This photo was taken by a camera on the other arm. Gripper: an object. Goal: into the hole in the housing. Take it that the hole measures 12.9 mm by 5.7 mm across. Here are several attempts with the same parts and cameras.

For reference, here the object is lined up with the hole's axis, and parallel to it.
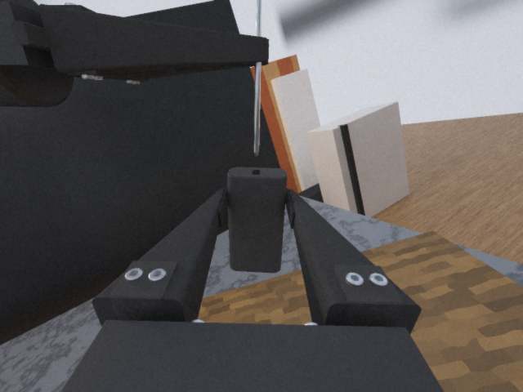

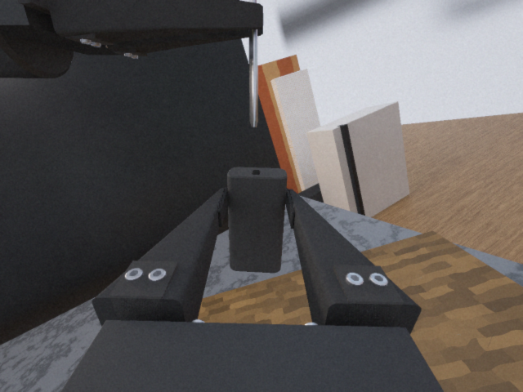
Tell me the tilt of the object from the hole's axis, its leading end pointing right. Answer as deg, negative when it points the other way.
1
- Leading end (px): (253,127)

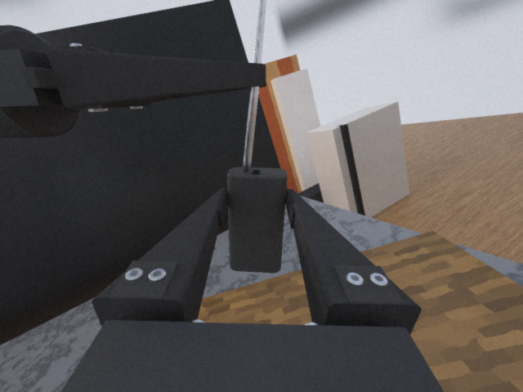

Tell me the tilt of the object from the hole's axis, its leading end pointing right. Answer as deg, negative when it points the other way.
-5
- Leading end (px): (246,171)

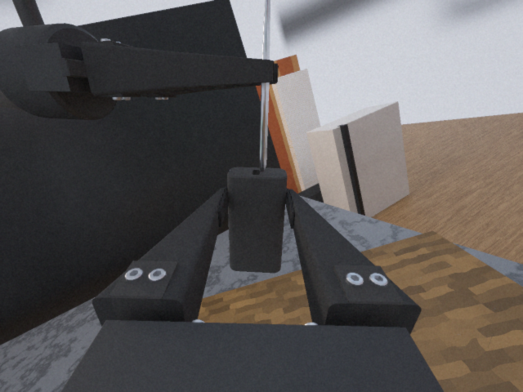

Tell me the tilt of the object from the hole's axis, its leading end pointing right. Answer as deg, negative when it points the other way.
0
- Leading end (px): (262,170)

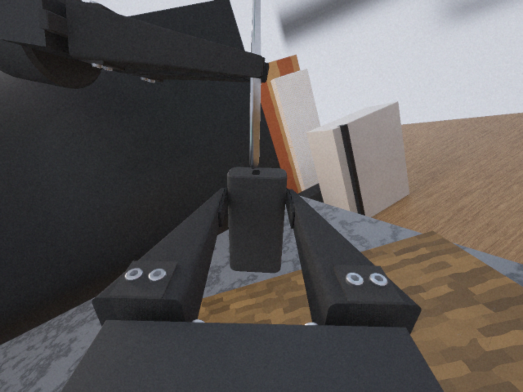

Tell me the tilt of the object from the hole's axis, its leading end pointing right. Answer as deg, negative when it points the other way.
0
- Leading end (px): (254,168)

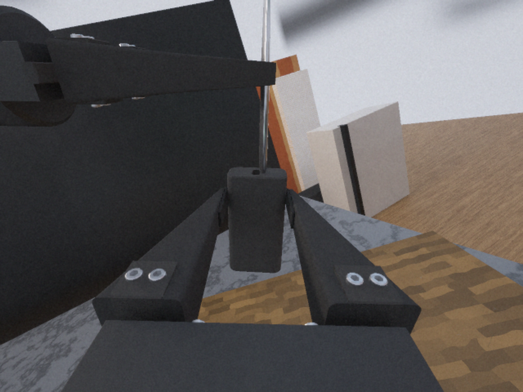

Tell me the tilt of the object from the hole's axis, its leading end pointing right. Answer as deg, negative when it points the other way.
0
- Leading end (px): (262,171)

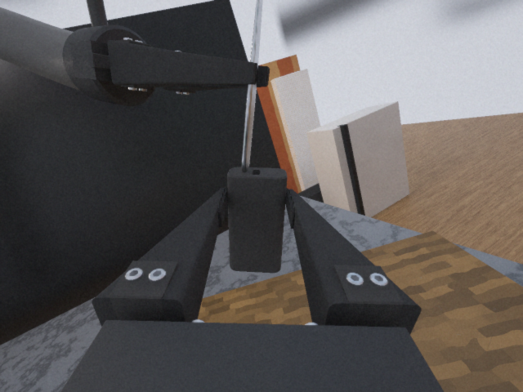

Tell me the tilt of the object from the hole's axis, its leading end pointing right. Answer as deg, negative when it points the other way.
-5
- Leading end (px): (244,171)

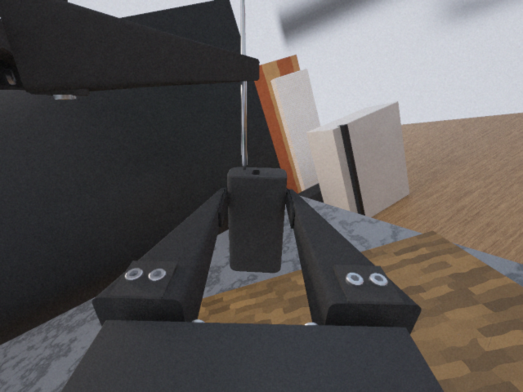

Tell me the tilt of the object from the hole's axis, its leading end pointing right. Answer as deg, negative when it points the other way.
0
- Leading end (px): (244,168)
